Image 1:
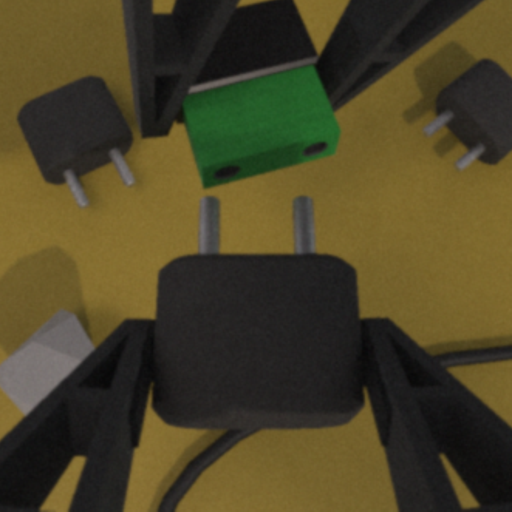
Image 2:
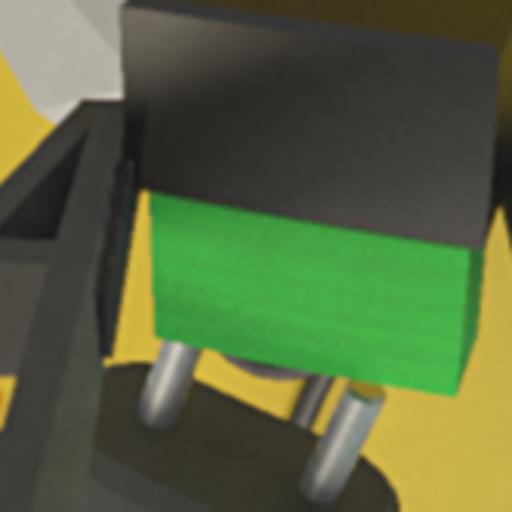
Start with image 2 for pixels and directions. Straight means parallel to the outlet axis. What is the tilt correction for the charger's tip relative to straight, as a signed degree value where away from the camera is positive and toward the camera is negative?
+2°
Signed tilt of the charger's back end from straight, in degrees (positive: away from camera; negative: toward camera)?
+2°
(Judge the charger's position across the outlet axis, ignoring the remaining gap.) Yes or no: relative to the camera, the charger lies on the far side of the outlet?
Yes
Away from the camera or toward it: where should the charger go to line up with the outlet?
Toward it
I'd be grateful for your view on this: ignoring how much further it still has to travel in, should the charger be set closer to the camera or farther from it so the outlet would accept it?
closer
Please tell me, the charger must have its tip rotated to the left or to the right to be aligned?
To the left.
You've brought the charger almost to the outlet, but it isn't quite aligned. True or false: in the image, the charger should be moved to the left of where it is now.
False
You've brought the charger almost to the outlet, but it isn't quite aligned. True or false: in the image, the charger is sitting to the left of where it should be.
True
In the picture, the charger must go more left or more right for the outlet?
More right
